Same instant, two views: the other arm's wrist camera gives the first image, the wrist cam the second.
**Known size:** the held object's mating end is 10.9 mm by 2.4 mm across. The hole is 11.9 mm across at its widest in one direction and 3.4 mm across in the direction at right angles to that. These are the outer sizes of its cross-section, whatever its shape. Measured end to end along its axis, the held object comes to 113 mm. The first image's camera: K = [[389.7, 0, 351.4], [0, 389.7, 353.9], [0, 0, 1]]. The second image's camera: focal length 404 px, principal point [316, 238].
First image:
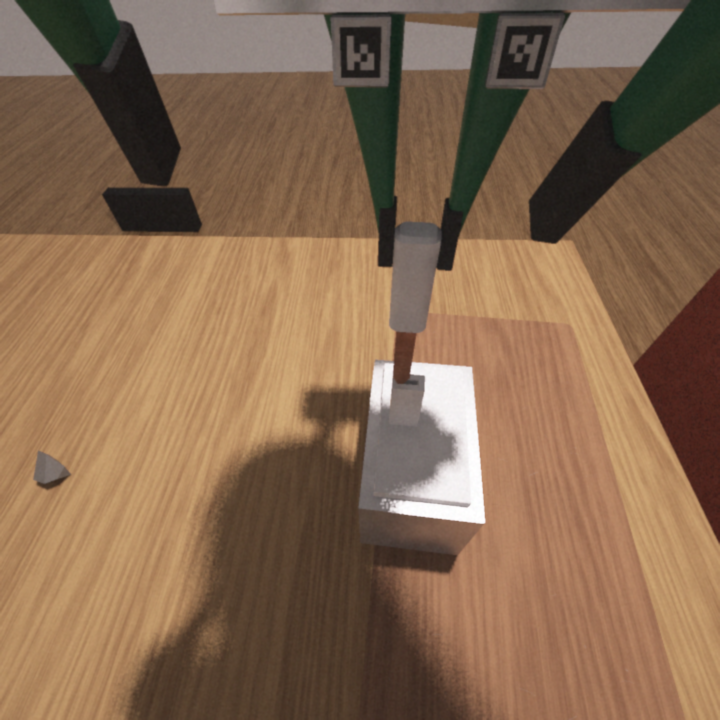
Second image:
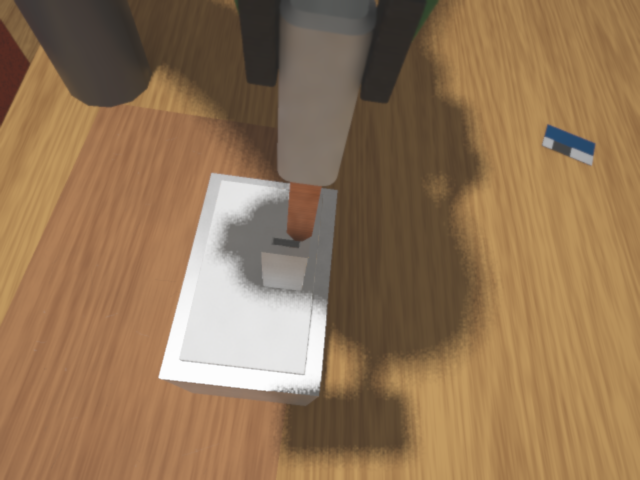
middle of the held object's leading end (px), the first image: [400, 383]
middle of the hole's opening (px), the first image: [408, 381]
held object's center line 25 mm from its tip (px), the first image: [403, 359]
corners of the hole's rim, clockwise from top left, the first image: [399, 378], [418, 380], [417, 384], [399, 383]
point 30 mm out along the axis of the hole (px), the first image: [412, 352]
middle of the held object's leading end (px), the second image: [298, 240]
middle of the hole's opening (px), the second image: [286, 242]
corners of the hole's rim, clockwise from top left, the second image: [273, 237], [300, 240], [299, 247], [272, 243]
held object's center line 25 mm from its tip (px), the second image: [302, 213]
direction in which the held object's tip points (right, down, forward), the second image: [-0.10, 0.42, 0.90]
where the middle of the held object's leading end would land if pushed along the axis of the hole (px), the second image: [298, 240]
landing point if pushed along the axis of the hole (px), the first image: [400, 383]
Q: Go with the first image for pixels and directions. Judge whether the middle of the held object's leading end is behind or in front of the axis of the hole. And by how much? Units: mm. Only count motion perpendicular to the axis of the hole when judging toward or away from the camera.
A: in front, 2.1 mm
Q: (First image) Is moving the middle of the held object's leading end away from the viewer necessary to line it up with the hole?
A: yes
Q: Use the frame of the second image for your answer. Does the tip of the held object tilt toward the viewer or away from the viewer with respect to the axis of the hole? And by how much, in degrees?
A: 0°
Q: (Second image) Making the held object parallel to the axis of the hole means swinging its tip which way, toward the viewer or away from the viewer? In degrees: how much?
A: 0°
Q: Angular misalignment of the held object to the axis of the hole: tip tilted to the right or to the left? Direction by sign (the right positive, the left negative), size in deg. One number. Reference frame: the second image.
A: 0
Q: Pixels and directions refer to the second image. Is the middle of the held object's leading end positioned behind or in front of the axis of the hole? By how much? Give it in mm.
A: behind, 1.6 mm
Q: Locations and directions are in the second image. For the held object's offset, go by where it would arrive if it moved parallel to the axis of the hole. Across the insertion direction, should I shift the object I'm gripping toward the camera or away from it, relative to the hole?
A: I should shift it toward the camera.
